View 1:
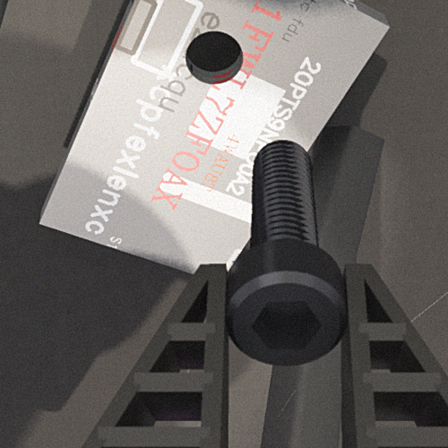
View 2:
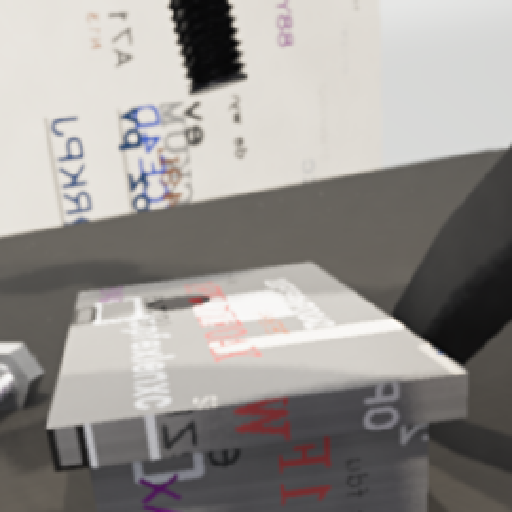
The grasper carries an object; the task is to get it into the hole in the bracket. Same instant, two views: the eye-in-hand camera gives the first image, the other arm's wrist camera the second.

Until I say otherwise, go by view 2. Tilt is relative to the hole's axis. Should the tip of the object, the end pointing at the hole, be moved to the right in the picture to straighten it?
No
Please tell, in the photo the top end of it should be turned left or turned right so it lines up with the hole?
right
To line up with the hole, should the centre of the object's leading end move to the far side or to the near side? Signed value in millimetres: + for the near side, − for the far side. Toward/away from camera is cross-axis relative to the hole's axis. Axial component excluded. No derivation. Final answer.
3.0
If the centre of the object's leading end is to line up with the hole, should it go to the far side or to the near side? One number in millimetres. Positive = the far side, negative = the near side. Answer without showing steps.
-3.0
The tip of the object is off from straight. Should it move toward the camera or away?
away
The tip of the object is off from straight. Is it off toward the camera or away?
toward
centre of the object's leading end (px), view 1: (282, 165)
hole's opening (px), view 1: (214, 58)
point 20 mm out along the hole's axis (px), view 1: (219, 115)
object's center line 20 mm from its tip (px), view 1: (283, 230)
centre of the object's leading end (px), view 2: (218, 87)
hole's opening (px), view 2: (178, 302)
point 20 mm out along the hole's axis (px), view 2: (164, 176)
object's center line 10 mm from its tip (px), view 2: (202, 15)
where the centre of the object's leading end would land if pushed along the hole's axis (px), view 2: (236, 292)
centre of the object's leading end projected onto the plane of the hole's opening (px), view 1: (265, 70)
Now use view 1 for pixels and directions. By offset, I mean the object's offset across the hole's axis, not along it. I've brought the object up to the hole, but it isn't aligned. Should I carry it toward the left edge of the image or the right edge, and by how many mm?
The left edge, 9.5 mm
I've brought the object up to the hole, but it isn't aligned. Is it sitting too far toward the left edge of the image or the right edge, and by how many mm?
The right edge, 9.5 mm
